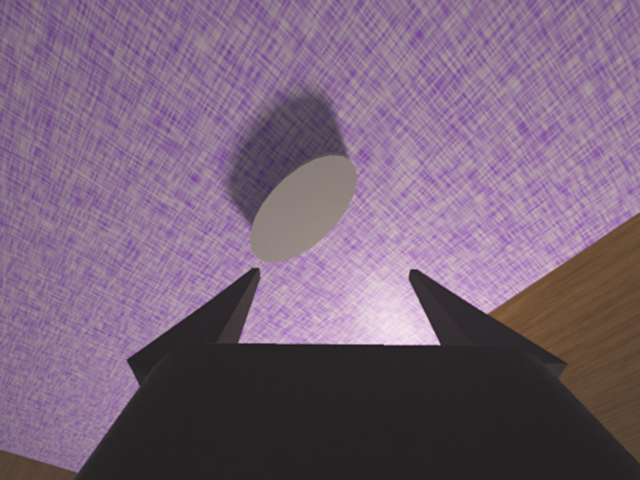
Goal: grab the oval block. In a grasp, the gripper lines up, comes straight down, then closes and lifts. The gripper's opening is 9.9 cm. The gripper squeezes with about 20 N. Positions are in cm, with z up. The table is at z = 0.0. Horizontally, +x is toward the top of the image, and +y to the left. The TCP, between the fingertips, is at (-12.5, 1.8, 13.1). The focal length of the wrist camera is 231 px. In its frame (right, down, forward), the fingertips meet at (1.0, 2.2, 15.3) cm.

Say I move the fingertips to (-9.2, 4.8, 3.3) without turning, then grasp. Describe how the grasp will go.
A finger hits the oval block on the way in.

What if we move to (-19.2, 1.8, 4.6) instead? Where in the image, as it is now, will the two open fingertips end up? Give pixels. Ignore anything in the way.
(284, 281) and (373, 282)

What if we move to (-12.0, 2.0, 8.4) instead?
(270, 236) and (388, 237)

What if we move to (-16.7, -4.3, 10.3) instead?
(345, 296) and (461, 297)

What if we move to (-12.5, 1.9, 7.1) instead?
(275, 235) and (385, 236)

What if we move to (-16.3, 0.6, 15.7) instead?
(275, 345) and (431, 347)

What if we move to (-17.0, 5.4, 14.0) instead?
(213, 333) and (351, 334)

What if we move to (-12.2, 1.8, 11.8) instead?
(264, 258) and (403, 260)

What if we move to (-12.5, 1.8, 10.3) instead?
(269, 251) and (396, 253)
